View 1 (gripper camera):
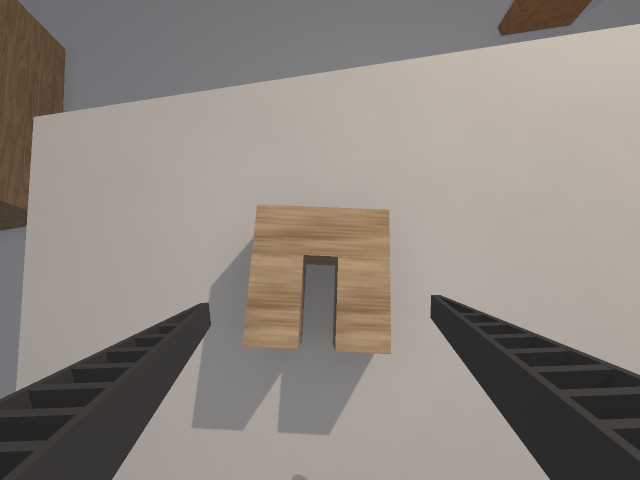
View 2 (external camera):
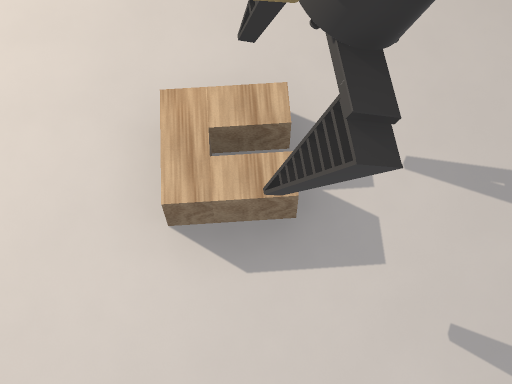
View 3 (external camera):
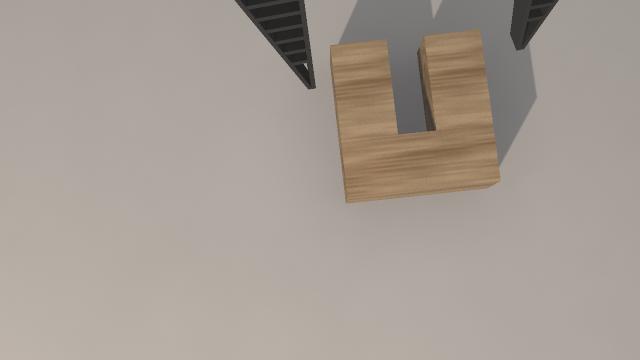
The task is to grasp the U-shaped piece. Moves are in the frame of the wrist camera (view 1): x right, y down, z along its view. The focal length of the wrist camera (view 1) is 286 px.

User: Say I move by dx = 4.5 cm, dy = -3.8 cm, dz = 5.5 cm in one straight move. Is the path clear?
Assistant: No

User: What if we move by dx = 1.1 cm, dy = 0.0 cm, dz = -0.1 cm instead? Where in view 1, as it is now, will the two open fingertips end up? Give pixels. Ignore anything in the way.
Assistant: (236, 314) and (458, 306)

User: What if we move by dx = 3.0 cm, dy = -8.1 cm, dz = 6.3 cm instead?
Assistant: (294, 161) and (439, 156)

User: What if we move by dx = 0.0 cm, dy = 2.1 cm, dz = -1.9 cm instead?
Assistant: (188, 387) and (452, 377)

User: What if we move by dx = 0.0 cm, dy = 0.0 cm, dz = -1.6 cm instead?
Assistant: (192, 325) and (448, 316)

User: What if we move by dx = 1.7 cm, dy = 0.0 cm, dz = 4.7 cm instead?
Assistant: (270, 292) and (429, 287)

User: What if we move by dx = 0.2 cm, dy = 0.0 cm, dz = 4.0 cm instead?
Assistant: (241, 295) and (407, 289)

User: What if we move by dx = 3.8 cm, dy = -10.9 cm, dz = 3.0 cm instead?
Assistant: (305, 89) and (481, 84)

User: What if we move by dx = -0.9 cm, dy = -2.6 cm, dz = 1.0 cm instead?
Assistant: (199, 251) and (403, 244)
